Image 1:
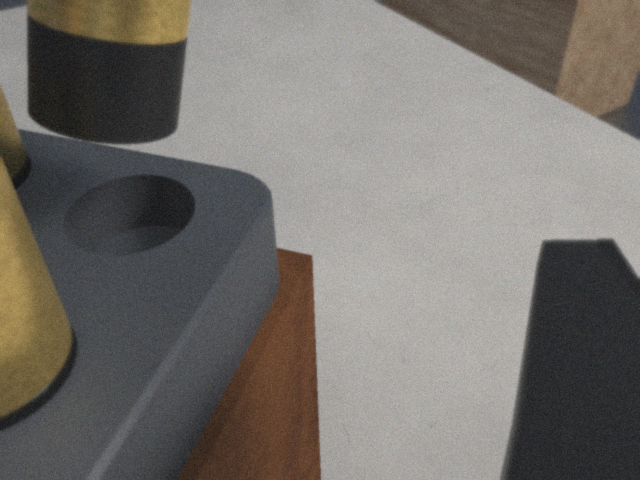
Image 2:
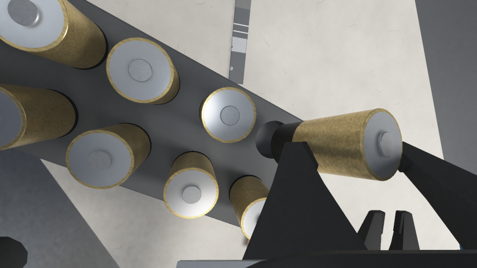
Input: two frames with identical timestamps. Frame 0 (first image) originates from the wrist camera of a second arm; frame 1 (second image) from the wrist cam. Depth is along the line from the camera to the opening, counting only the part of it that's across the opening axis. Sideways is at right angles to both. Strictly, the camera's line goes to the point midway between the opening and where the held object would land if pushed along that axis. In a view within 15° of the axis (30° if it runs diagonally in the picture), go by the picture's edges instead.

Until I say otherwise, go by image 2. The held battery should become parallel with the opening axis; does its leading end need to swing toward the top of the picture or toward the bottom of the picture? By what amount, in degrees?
16 degrees up
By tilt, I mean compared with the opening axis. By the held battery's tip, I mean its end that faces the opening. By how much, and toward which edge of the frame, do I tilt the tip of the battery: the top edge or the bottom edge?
16° toward the top edge
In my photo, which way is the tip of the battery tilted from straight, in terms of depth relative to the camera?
Toward the camera
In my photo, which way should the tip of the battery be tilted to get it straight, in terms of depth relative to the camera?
Away from the camera
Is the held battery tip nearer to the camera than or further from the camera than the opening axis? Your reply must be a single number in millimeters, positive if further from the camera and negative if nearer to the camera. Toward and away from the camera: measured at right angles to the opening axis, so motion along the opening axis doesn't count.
0
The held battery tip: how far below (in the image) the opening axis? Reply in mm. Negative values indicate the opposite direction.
0
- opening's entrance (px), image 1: (130, 212)
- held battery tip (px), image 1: (105, 118)
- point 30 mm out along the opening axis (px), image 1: (93, 78)
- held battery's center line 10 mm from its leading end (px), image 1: (108, 64)
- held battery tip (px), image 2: (288, 146)
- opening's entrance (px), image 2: (273, 140)
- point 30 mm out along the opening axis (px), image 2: (295, 148)
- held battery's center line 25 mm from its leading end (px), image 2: (324, 145)
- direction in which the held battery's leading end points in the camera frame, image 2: [-0.44, 0.04, 0.90]
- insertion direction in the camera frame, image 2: [-0.20, -0.16, 0.97]
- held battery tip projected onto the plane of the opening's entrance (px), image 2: (273, 139)
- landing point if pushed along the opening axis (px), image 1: (131, 211)
